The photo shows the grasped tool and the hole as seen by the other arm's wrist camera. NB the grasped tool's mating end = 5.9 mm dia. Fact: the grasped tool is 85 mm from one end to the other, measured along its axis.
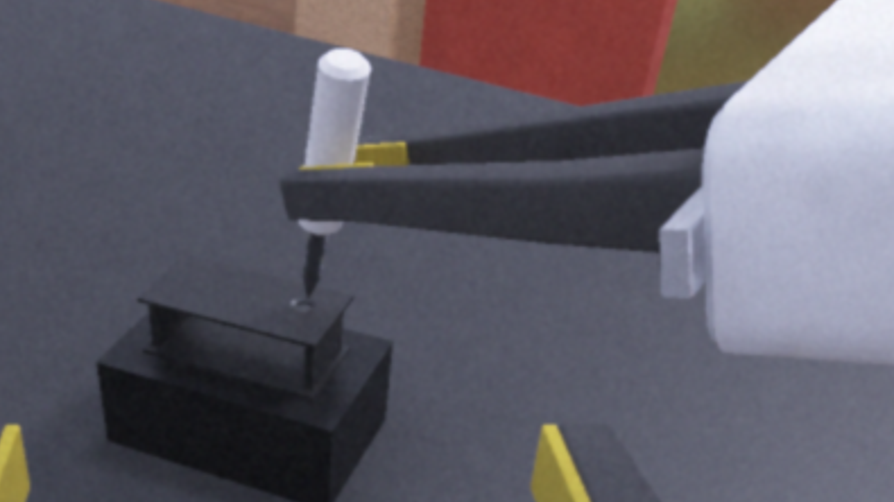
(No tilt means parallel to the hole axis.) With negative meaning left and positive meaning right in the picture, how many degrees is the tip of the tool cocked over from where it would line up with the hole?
-6°
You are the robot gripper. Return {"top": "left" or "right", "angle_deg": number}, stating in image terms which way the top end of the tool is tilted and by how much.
{"top": "right", "angle_deg": 6}
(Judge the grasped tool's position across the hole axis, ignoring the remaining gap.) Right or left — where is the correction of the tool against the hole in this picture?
Left
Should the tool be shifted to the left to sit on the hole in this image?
Yes
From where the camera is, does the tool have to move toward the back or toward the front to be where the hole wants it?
front
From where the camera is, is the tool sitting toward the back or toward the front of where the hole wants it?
back
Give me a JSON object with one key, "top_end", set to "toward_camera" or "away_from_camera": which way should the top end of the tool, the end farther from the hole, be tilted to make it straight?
{"top_end": "away_from_camera"}
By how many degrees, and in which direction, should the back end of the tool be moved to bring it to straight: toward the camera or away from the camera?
9°, away from the camera
